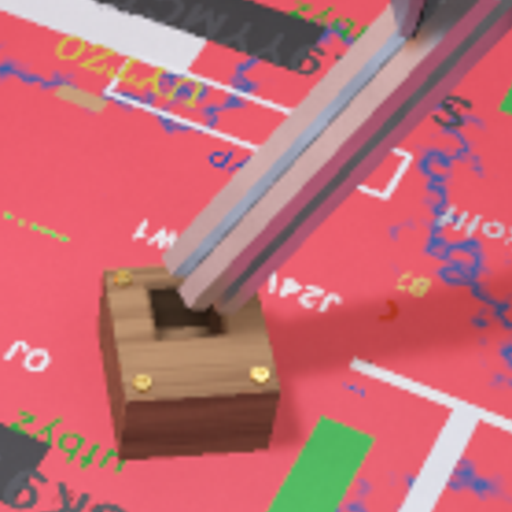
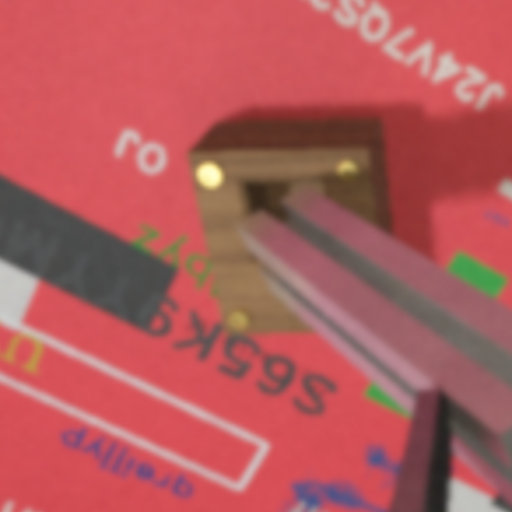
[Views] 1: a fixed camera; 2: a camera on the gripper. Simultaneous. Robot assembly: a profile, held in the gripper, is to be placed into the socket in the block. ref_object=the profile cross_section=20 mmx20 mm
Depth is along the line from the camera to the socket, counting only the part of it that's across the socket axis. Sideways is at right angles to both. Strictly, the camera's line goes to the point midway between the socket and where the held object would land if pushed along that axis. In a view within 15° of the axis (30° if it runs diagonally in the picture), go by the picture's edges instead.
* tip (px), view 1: (197, 285)
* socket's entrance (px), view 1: (186, 309)
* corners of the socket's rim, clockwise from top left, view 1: (148, 286), (214, 281), (225, 332), (158, 337)
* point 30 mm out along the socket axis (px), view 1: (197, 239)
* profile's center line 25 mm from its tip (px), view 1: (250, 229)
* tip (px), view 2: (288, 239)
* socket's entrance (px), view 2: (288, 220)
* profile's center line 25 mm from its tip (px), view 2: (326, 267)
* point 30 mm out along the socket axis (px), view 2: (261, 268)
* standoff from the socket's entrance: 10.9 mm
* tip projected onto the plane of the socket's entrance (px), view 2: (296, 223)
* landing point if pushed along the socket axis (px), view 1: (193, 310)

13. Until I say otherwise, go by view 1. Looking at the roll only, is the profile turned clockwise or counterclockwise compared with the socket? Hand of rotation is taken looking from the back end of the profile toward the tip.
counterclockwise

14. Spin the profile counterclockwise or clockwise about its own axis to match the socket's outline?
clockwise

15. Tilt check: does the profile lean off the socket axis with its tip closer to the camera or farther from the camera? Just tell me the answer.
closer

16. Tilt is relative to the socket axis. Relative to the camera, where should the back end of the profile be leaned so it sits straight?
Toward the camera
